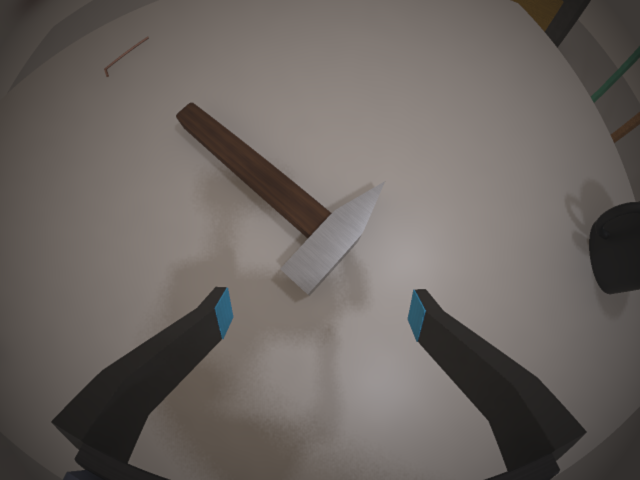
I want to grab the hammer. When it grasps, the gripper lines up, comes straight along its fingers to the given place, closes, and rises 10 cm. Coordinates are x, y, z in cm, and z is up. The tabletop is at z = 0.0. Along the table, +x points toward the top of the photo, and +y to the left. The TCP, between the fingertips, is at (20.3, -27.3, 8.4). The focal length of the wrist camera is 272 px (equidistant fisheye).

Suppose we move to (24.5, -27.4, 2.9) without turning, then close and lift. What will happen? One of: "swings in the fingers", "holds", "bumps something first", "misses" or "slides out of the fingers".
slides out of the fingers

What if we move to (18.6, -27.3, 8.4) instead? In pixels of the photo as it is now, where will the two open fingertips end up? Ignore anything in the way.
(230, 340) and (410, 342)

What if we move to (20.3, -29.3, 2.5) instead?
(293, 305) and (411, 304)

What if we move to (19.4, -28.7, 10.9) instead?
(247, 329) and (468, 325)

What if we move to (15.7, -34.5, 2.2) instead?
(373, 372) and (475, 361)
